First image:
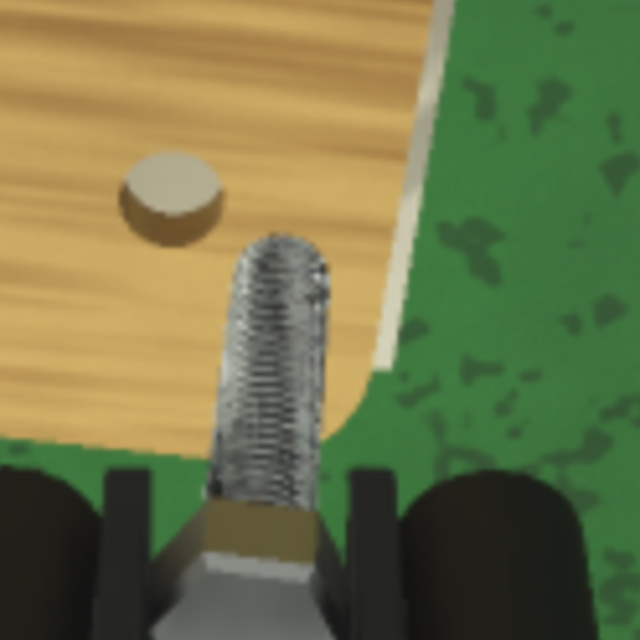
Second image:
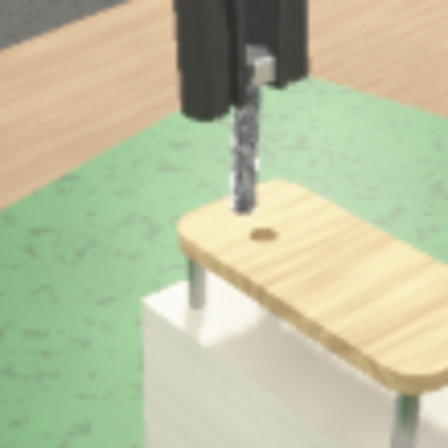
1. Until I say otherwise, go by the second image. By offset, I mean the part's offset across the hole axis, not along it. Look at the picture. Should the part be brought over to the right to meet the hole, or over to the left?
right
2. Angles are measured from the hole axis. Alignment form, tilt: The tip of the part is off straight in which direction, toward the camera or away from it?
The tip is off straight by 3° toward the camera.
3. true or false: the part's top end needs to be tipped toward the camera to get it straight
true
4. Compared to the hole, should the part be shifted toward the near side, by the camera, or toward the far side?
Toward the far side, 5.0 mm.
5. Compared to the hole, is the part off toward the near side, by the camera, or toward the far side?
Toward the near side, 5.0 mm.
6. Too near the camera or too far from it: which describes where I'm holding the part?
Too near the camera.
